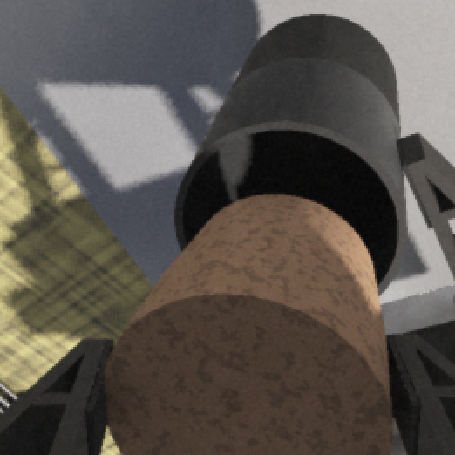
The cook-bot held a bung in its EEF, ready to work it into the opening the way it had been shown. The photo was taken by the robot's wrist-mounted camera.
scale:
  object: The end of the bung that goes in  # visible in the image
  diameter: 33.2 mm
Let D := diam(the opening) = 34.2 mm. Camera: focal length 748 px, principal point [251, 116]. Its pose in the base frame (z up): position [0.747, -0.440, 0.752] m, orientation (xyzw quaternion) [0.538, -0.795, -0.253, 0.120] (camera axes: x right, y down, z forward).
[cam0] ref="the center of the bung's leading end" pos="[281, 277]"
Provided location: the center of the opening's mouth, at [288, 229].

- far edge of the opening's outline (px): [269, 316]
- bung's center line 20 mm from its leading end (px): [258, 360]
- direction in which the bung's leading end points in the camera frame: [0.19, -0.35, 0.92]
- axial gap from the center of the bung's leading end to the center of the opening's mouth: 3.3 mm
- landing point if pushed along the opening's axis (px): [283, 265]
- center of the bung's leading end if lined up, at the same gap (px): [285, 240]
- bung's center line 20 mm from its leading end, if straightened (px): [263, 363]
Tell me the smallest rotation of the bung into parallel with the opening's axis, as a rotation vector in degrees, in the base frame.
[1, -2, 0]
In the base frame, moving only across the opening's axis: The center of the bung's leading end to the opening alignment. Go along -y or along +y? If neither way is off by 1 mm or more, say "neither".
-y
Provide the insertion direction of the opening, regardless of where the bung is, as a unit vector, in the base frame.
[-0.19, 0.00, -0.98]
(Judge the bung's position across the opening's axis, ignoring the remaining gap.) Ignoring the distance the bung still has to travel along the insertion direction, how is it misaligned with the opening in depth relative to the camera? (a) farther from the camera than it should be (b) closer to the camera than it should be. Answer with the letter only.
a
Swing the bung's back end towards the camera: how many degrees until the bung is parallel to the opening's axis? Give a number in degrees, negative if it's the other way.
-1
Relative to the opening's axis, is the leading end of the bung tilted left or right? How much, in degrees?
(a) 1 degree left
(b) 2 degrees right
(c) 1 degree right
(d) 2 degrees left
b
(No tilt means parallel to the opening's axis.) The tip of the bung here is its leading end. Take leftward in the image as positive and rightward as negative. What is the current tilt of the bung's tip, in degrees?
-2°
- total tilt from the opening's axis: 2 degrees
